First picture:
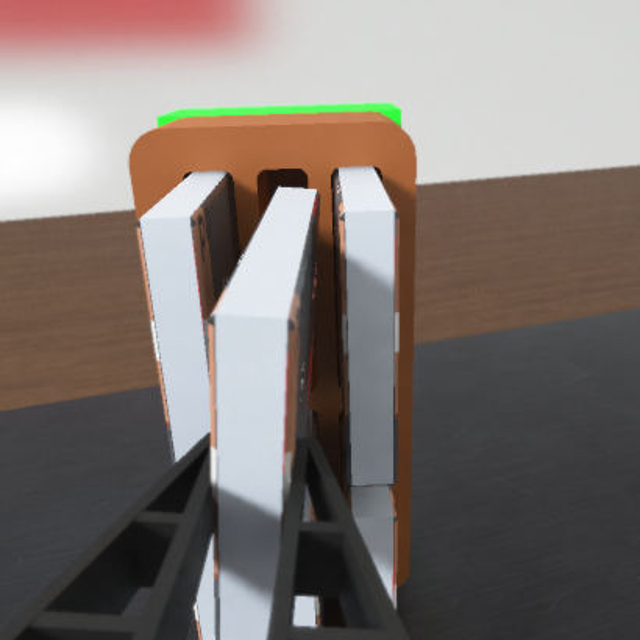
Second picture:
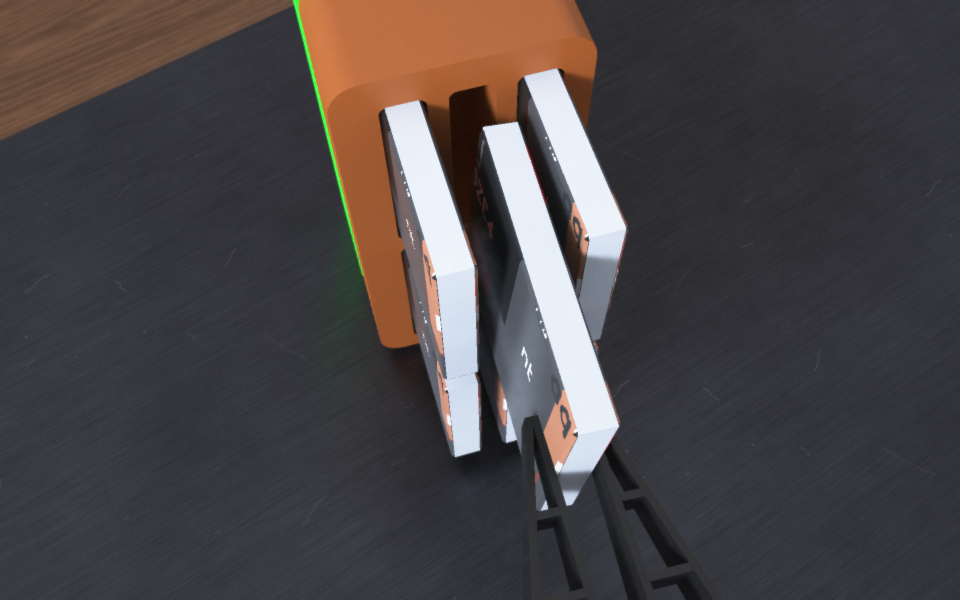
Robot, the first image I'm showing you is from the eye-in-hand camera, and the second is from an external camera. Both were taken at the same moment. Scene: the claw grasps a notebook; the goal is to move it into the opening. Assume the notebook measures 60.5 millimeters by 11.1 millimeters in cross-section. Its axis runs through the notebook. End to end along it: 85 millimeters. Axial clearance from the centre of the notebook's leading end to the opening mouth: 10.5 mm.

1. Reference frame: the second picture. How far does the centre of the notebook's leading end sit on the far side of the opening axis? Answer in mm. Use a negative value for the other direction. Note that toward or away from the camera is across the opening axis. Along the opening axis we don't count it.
2.2

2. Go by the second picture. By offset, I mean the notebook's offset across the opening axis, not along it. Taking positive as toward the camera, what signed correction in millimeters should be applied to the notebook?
+2.2 mm

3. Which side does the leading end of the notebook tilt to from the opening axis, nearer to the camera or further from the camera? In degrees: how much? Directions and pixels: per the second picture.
nearer, 1°

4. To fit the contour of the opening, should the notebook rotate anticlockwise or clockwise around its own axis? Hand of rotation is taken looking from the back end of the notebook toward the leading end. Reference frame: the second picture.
anticlockwise

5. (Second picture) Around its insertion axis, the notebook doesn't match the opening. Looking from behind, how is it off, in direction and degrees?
Clockwise by 5°

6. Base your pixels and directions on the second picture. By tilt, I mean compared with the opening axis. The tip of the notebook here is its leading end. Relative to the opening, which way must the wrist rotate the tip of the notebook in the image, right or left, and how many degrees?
Left, 2 degrees
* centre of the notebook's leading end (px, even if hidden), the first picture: (293, 308)
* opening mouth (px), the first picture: (289, 288)
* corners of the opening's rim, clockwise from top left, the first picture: (255, 169), (307, 168), (318, 391), (273, 393)
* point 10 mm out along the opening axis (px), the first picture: (287, 300)
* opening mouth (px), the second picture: (474, 161)
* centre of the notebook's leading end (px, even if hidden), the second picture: (489, 192)
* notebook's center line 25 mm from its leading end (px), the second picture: (512, 267)
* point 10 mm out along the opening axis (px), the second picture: (484, 188)
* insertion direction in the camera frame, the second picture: [-0.28, -0.84, 0.46]
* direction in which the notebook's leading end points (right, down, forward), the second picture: [-0.24, -0.86, 0.45]
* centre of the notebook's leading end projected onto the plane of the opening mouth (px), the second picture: (479, 164)
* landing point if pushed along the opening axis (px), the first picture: (294, 295)
